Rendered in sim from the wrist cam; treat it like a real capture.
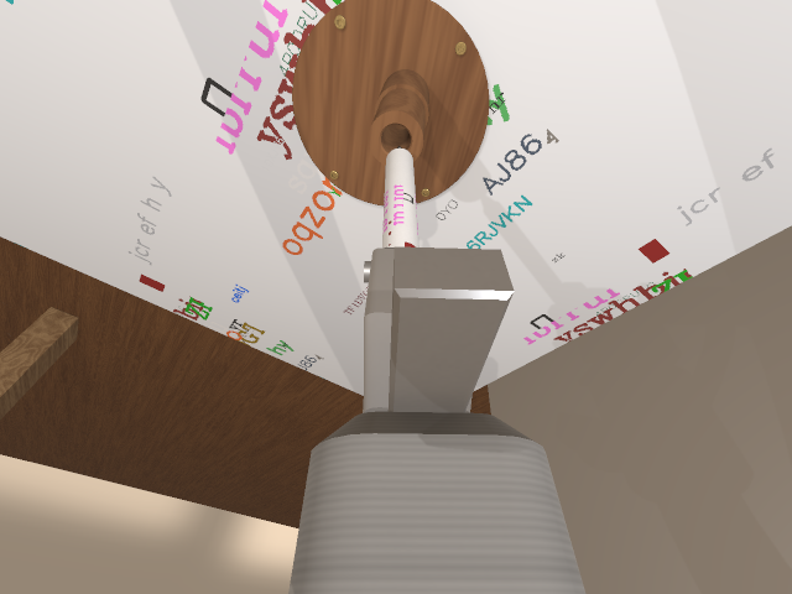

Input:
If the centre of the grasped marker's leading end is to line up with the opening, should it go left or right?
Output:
Left

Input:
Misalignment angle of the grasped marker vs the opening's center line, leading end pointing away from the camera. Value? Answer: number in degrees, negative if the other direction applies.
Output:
-2

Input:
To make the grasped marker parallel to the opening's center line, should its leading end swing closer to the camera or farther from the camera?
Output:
Farther

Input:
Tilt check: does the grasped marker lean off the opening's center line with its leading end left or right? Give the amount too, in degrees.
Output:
5 degrees left

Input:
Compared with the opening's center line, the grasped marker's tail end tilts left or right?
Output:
Right
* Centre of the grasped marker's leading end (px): (399,147)
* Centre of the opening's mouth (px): (395,140)
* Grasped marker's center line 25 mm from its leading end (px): (399,171)
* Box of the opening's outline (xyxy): [380, 125, 410, 155]
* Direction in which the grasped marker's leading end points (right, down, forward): [0.00, -0.73, 0.68]
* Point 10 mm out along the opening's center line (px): (394,148)
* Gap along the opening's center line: 7.1 mm
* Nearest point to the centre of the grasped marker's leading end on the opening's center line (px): (394,146)
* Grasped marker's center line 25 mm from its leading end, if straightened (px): (395,168)
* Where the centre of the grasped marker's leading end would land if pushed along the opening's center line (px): (400,142)
